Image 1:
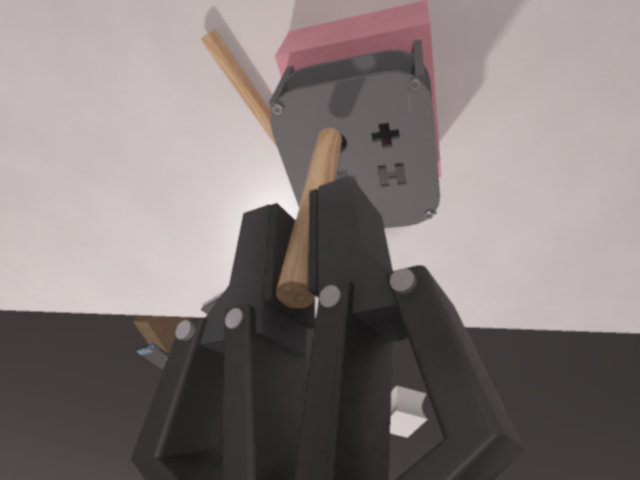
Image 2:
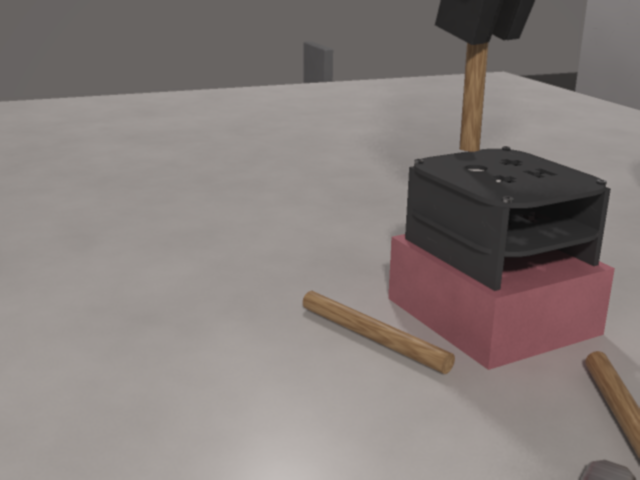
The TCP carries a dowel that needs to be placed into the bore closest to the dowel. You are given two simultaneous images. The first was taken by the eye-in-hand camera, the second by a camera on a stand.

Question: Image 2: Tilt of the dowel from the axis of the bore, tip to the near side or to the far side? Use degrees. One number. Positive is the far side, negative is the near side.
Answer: -4
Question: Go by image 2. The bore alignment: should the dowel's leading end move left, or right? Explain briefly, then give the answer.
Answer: Tip at (469, 149), bore at (476, 167)
Gap along the axis ≈ 6.6 mm
Pushed straight in, it lands at (468, 164)
Its miss has a component of 8.5 px left
Scale that way ≈ 2.39 px/mm
Offset = 8.5 / 2.39 = 3.6 mm
Answer: Right
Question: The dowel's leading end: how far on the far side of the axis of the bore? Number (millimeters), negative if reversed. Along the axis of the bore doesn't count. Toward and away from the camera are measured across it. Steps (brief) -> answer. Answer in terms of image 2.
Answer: Image 2: tip at (469, 149), bore at (476, 167)
Image 1: tip at (329, 139), bore at (334, 143)
Let g be the gap along the axis, d the offset away from image 2's camera, and s the offset to the right in image 2
s ≈ -3.6 mm
In image 2 it looks 7.6 mm out along the axis: 0.96 g + 0.28 d = 7.6
In image 1 it looks -1.0 mm out along the axis: 0.52 g - 0.82 d + 0.24 s = -1.0
Solving: g = 6.6 mm, d = 4.4 mm
Answer: 4.4
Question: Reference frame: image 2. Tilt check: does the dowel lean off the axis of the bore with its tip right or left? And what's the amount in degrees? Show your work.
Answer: Tip at (469, 149)
30 mm back along its center line: (475, 77)
If it were straight, that would be at (475, 78)
The difference has a component of 0.7 px left
At about 2.47 px/mm, that's 0.7 / 2.47 = 0.3 mm
Its rear end leans asin(0.3 / 30) = 1° that way, so its tip points right
Answer: 1° right
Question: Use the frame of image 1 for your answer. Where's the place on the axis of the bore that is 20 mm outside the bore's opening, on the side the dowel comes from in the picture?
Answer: (328, 173)
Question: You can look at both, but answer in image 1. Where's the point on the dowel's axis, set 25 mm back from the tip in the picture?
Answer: (321, 175)
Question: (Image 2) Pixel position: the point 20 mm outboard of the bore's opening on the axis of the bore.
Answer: (480, 121)
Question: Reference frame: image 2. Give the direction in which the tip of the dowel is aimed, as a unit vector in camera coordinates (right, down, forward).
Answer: [-0.02, 0.95, 0.30]
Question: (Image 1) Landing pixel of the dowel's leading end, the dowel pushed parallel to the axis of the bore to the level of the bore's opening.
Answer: (331, 129)
